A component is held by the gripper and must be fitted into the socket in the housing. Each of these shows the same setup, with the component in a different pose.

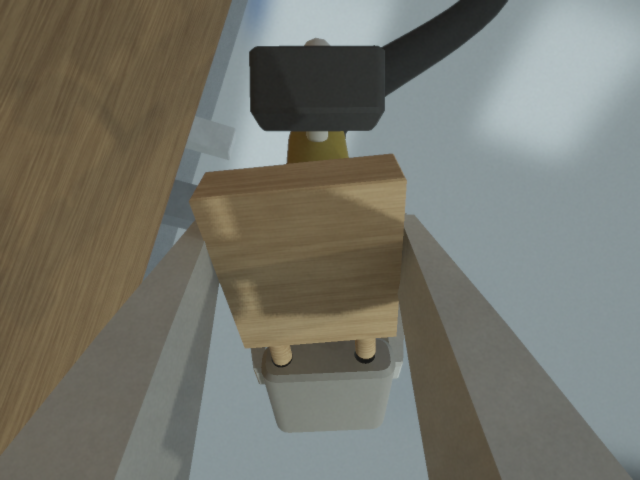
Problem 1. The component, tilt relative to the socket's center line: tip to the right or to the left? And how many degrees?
3° right
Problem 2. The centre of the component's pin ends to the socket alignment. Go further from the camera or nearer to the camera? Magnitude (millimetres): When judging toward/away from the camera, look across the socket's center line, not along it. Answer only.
0.1 mm further
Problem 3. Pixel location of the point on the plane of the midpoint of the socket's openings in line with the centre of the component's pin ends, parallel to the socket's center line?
[323, 356]
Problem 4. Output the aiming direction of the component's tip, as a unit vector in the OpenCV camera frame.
[0.09, 0.79, 0.60]

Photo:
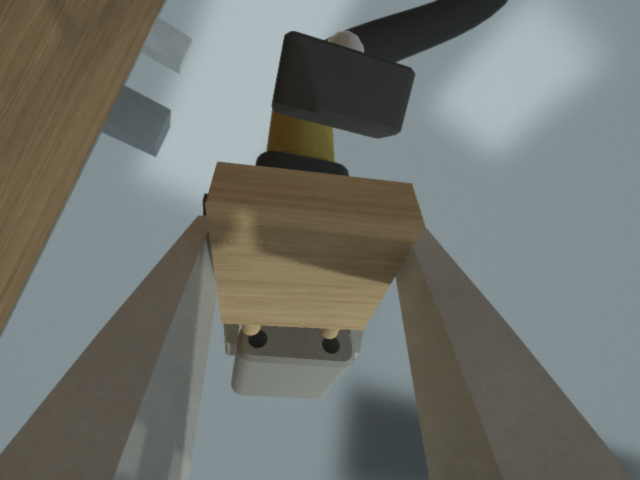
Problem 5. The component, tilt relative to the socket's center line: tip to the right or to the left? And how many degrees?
5° right
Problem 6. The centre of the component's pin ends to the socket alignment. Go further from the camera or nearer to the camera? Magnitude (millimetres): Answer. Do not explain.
0.2 mm nearer
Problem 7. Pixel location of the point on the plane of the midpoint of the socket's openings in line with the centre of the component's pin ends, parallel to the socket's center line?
[287, 337]
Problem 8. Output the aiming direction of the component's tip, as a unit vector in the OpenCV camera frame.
[-0.16, 0.64, 0.75]

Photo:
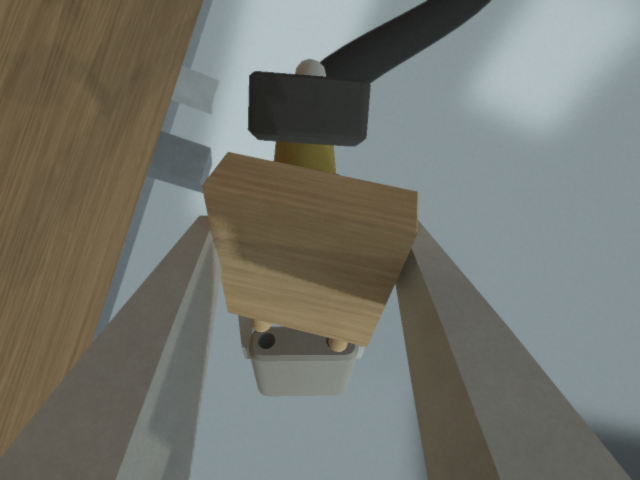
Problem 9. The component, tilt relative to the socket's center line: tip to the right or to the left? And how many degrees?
2° left
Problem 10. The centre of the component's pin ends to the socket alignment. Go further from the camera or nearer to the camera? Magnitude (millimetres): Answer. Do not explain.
7.2 mm further
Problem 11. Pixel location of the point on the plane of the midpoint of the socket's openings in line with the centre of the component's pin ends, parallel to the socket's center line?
[299, 356]
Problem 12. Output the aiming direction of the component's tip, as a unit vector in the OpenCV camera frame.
[-0.09, 0.67, 0.73]

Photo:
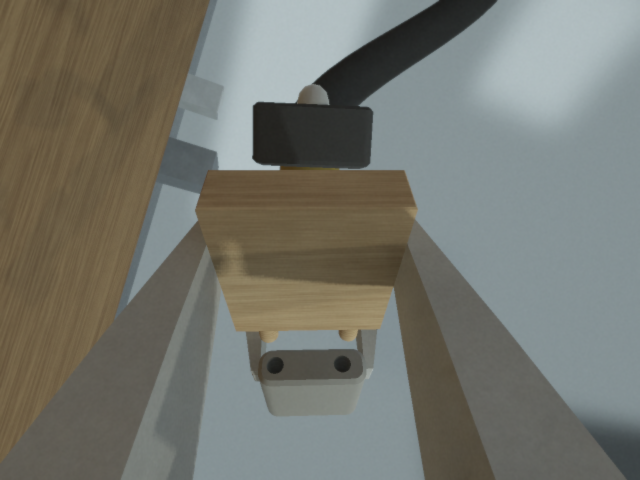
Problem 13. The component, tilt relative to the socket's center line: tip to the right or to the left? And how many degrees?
0°
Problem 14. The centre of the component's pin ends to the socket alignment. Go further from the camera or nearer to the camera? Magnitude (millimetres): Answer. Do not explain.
0.0 mm
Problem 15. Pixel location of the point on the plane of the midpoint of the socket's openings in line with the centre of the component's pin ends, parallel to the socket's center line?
[308, 364]
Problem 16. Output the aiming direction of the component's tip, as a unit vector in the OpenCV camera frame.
[-0.02, 0.68, 0.74]

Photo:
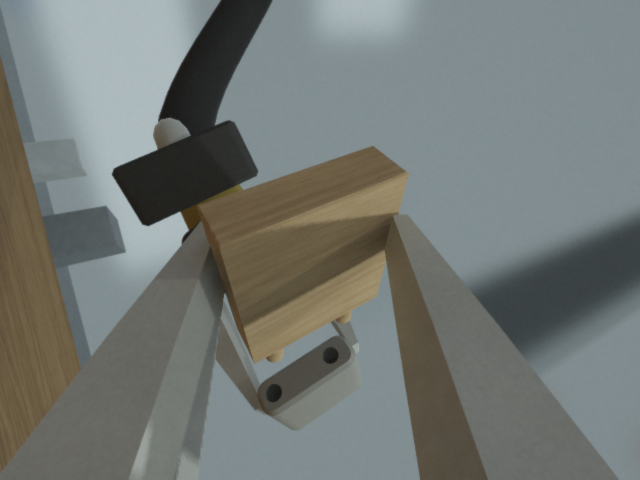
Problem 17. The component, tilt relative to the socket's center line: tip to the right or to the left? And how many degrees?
11° left
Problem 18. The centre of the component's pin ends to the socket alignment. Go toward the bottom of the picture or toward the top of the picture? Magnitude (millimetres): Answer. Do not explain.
5.5 mm down
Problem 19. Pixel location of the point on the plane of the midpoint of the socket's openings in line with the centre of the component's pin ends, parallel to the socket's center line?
[322, 360]
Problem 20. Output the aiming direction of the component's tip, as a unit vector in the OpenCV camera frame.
[-0.02, 0.68, 0.74]

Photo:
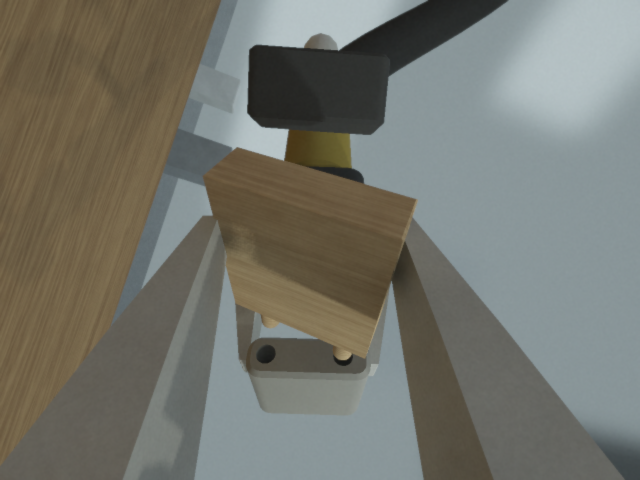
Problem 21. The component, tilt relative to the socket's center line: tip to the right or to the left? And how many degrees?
1° left
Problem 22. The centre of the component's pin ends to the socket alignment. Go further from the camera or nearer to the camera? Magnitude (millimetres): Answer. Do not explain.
4.3 mm nearer
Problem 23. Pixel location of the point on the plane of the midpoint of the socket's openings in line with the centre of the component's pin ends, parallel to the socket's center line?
[305, 344]
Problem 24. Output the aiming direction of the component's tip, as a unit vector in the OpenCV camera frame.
[-0.04, 0.69, 0.73]

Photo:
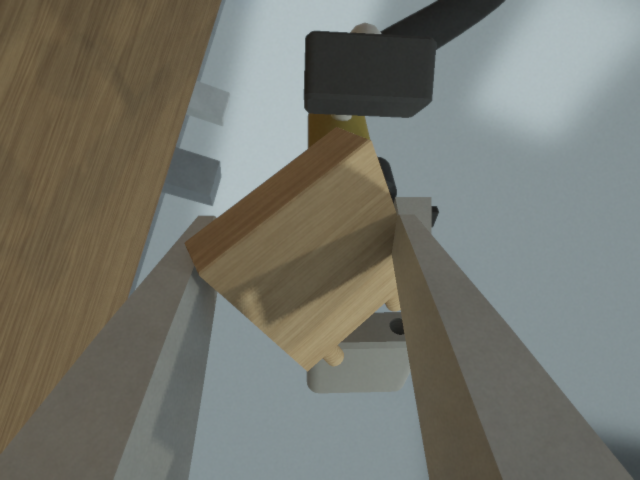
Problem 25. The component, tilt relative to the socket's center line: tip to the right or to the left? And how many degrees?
23° right
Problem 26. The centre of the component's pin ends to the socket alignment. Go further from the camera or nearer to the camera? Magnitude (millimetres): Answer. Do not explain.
5.5 mm further
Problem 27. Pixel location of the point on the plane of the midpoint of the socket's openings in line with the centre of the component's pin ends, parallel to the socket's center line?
[363, 340]
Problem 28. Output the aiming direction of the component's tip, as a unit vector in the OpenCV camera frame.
[0.39, 0.63, 0.67]
